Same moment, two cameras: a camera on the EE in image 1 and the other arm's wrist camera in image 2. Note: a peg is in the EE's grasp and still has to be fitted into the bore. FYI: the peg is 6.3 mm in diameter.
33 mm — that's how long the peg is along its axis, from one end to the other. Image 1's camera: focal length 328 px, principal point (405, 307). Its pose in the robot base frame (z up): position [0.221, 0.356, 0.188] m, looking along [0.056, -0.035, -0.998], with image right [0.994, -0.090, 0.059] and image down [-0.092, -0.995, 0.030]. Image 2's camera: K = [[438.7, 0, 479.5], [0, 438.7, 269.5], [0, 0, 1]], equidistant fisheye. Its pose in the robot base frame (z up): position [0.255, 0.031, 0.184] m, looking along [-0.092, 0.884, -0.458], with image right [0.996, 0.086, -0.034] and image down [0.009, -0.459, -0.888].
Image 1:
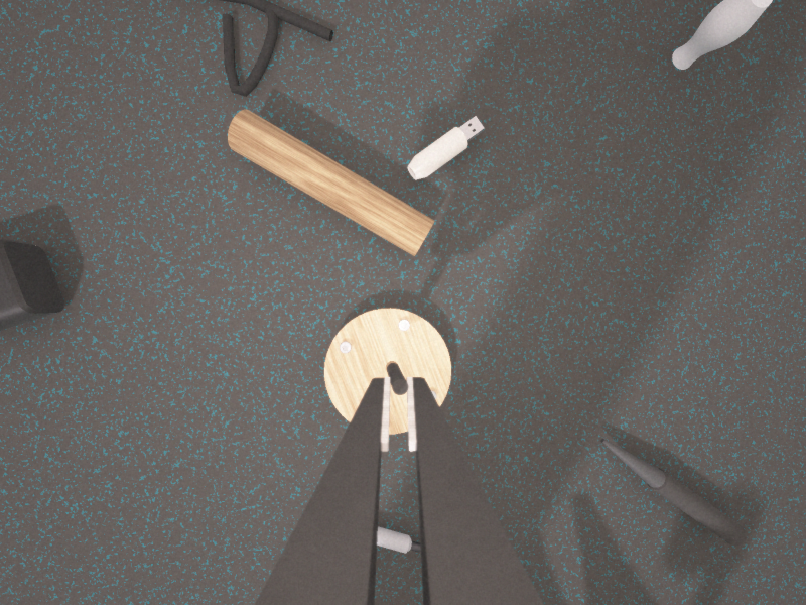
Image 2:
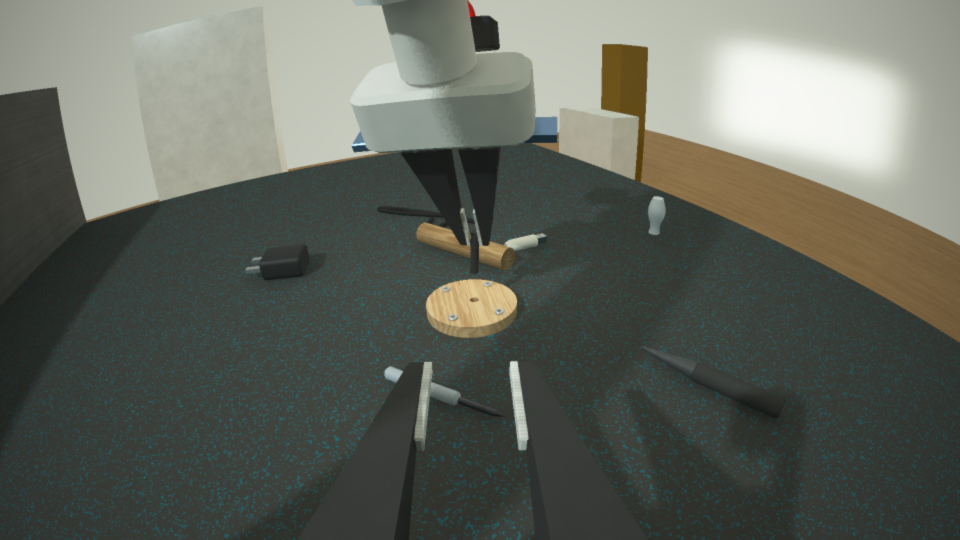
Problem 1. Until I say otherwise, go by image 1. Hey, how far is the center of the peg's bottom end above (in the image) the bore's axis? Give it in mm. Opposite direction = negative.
+3.7
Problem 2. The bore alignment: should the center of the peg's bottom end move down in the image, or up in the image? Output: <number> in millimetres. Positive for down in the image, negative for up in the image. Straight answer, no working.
+3.7
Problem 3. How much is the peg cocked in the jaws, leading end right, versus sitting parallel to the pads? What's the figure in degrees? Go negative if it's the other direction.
-6
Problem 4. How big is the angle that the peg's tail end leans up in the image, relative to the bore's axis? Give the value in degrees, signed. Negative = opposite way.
0
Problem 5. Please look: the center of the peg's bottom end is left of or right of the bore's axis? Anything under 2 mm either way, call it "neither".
neither
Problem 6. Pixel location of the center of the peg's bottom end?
(393, 369)
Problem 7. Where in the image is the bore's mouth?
(392, 367)
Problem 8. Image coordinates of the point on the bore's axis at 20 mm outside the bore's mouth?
(392, 376)
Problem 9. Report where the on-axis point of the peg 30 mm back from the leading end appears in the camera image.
(399, 385)
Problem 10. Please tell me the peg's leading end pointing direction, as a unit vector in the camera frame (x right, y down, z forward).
[-0.12, -0.02, 0.99]
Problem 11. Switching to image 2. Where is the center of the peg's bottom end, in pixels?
(474, 272)
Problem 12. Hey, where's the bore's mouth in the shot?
(474, 299)
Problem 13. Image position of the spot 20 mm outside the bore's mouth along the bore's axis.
(473, 276)
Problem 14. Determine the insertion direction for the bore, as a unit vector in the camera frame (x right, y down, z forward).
[0.03, 0.89, 0.46]
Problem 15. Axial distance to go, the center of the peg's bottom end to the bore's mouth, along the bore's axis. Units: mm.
22.1 mm
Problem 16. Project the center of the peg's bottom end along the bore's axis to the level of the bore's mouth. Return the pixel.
(475, 297)
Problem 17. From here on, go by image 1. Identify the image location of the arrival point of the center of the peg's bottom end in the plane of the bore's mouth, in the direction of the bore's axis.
(392, 360)
